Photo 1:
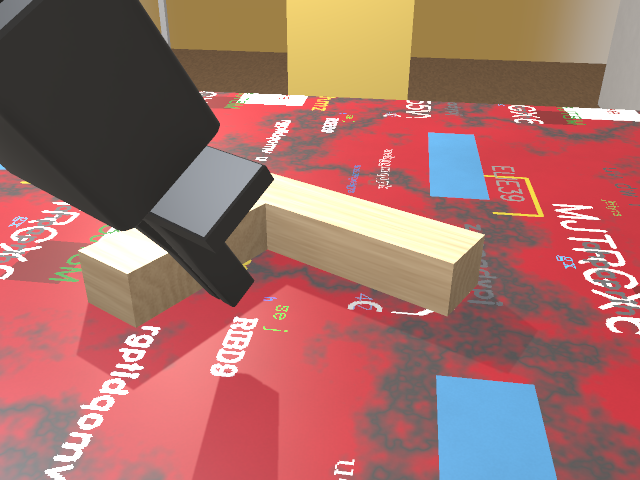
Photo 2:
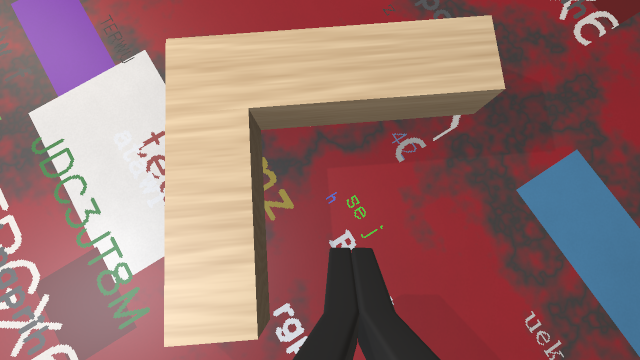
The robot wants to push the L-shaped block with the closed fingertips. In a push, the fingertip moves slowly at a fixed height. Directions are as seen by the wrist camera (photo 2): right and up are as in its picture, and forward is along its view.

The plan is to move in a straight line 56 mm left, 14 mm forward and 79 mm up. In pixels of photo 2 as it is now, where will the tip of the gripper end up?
(200, 46)

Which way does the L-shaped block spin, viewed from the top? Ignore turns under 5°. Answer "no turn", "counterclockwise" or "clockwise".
clockwise

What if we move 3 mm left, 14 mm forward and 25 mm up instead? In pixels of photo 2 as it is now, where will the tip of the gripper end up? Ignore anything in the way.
(339, 187)

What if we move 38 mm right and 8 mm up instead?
(461, 240)
